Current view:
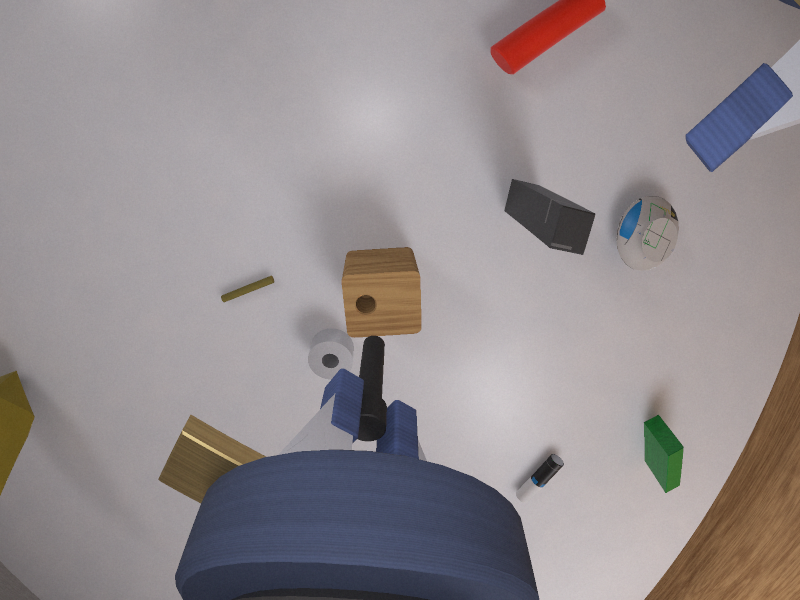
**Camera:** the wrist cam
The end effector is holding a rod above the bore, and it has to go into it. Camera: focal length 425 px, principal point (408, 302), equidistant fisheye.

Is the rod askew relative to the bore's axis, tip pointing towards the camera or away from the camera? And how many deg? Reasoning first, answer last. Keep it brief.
If it were straight, the rod would be seen about 31° from end-on
It's seen about 33° from end-on
Its back end leans 33 - 31 = 2° away from the camera, so its tip points towards the camera
Answer: towards, 2 deg

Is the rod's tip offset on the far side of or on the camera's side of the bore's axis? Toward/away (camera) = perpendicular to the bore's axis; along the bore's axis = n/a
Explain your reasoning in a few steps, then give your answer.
Tip at (374, 344), bore at (365, 304)
Gap along the axis ≈ 34.0 mm
Pushed straight in, it lands at (373, 309)
Its miss has a component of 5.0 px away from the camera
Scale that way ≈ 1.8 px/mm
Offset = 5.0 / 1.8 = 2.8 mm
Answer: far side

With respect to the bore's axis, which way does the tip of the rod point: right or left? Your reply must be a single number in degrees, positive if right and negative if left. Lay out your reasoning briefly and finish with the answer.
Tip at (374, 344)
50 mm back along its center line: (366, 425)
If it were straight, that would be at (375, 421)
The difference has a component of 8.7 px left
At about 3.0 px/mm, that's 8.7 / 3.0 = 2.9 mm
Its back end leans asin(2.9 / 50) = 3° that way, so its tip points right
Answer: 3

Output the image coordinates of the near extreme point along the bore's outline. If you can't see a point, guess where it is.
(365, 295)

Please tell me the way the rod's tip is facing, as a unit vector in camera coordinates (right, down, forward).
[-0.02, -0.46, 0.89]

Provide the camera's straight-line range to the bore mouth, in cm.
21.2 cm

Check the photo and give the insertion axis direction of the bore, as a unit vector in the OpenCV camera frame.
[-0.08, -0.42, 0.90]

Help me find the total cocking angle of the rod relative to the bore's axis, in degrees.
4 deg
